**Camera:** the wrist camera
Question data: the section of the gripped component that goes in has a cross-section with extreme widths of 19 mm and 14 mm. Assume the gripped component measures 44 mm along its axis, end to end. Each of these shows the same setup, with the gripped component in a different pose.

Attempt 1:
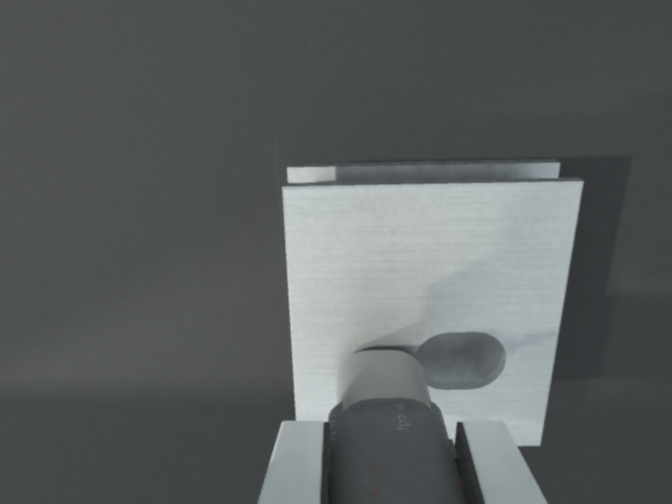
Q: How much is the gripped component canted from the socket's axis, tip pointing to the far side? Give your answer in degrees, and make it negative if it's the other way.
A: 0
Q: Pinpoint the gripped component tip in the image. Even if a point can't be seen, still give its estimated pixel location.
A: [379, 376]
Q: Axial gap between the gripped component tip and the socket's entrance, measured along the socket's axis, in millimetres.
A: 1 mm

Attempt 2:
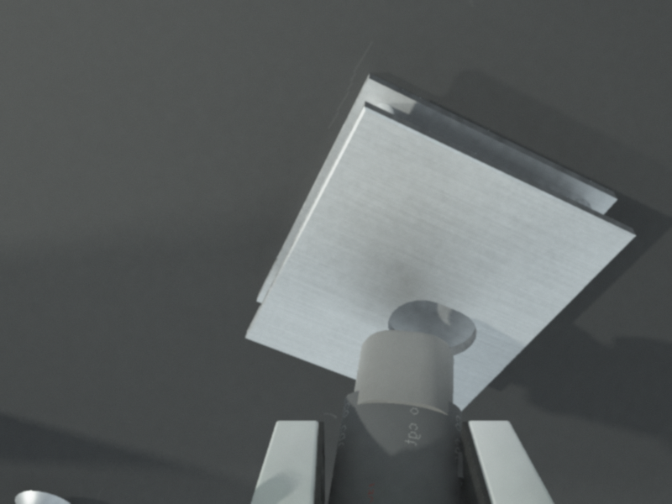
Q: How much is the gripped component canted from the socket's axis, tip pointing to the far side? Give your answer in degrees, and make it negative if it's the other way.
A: -7
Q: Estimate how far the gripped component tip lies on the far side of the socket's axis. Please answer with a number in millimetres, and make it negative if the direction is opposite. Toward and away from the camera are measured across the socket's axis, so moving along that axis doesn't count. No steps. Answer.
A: -3
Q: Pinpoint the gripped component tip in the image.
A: [407, 351]
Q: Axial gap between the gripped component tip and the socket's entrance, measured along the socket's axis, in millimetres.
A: 9 mm

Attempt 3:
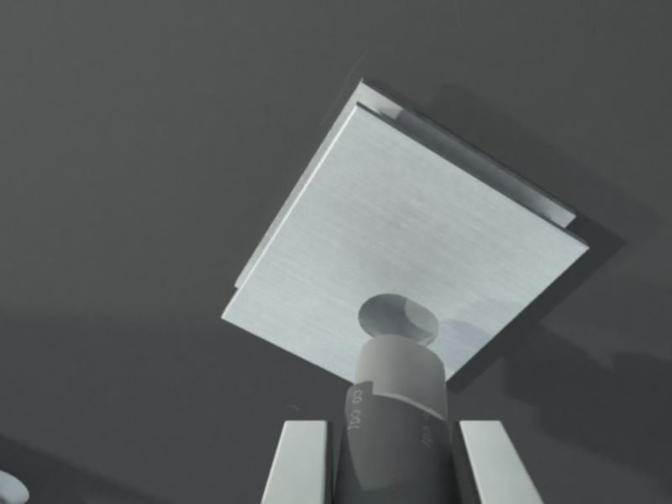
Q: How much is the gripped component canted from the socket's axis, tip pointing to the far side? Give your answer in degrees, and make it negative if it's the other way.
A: 0
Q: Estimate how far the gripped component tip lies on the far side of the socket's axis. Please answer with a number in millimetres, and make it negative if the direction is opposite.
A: -3
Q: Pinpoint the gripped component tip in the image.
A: [401, 362]
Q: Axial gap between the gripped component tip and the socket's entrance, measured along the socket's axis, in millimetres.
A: 15 mm

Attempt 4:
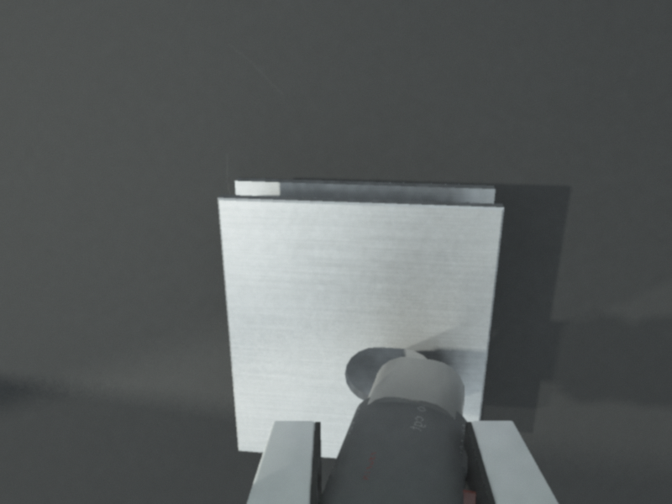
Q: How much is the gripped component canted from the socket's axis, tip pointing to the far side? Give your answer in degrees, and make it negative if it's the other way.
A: 3
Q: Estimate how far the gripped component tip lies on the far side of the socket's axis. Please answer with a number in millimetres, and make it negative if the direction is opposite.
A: 0
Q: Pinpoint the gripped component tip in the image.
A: [420, 385]
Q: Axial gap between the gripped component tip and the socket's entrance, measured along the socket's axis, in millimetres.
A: 3 mm

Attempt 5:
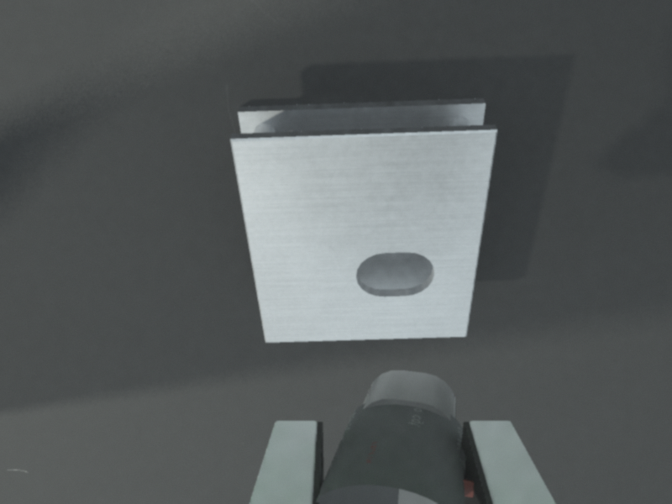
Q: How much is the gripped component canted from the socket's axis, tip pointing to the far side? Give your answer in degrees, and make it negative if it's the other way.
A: 31
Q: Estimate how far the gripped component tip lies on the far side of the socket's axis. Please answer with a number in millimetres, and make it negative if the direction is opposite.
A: 7
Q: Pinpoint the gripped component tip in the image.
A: [411, 400]
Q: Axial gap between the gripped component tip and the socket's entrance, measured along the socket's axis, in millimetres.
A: 34 mm

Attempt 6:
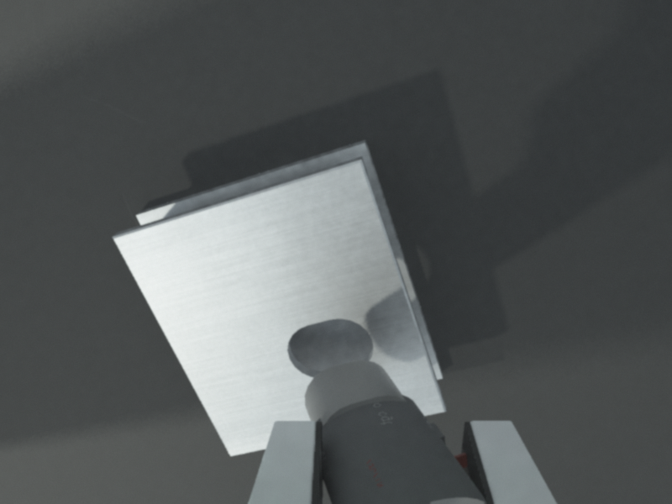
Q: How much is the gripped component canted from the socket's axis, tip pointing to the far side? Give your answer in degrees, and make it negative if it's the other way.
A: 12
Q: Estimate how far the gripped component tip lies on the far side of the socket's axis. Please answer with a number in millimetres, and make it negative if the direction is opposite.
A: 4
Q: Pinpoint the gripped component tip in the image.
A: [346, 391]
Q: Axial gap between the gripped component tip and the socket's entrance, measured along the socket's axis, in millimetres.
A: 9 mm

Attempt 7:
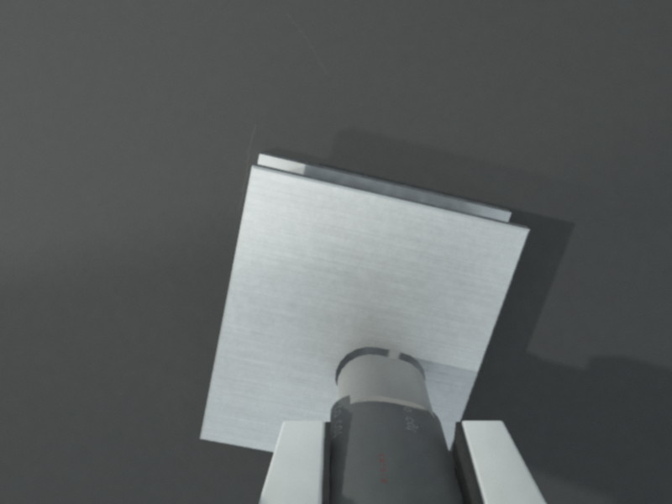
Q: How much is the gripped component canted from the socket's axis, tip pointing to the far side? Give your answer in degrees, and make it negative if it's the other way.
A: 0
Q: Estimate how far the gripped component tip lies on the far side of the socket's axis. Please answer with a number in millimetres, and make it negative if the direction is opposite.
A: 0
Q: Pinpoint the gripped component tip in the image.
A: [381, 383]
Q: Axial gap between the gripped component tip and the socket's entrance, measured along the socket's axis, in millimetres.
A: 2 mm
